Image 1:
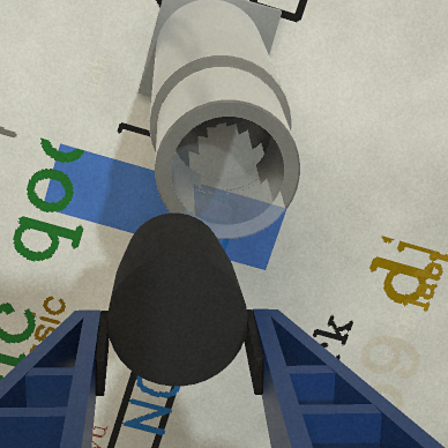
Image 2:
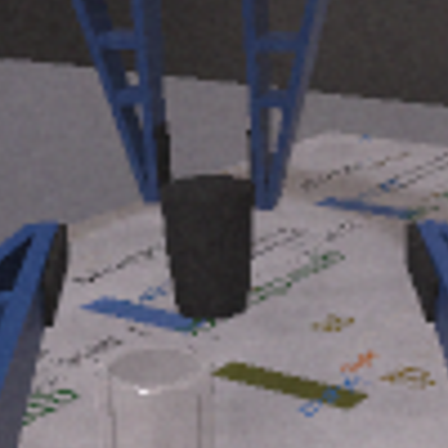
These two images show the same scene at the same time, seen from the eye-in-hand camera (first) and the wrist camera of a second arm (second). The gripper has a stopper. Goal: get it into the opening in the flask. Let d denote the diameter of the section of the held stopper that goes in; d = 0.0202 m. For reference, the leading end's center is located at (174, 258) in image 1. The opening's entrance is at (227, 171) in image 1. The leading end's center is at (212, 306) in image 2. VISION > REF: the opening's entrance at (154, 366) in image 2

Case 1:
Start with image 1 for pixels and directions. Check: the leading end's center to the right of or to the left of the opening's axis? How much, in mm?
10.7 mm left
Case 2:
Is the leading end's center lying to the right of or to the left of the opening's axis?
left
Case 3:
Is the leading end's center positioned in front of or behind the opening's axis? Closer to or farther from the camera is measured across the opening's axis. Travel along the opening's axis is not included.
behind
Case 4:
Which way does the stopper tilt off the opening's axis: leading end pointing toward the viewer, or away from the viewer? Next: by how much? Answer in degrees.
1.8° away
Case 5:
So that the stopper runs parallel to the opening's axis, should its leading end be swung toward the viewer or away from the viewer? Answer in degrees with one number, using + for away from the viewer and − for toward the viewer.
-1.8
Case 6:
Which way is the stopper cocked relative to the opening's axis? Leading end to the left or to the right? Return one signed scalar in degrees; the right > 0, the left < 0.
-1.3
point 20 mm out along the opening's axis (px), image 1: (233, 206)
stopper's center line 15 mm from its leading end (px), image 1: (175, 288)
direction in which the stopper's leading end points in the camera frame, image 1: [-0.05, -0.27, 0.96]
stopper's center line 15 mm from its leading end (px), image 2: (209, 246)
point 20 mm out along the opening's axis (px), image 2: (152, 282)
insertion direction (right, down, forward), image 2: [0.01, 0.98, 0.18]
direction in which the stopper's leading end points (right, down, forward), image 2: [0.04, 0.98, 0.20]
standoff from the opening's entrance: 10.6 mm
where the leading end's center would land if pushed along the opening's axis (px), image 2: (213, 349)
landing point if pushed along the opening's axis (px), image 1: (174, 237)
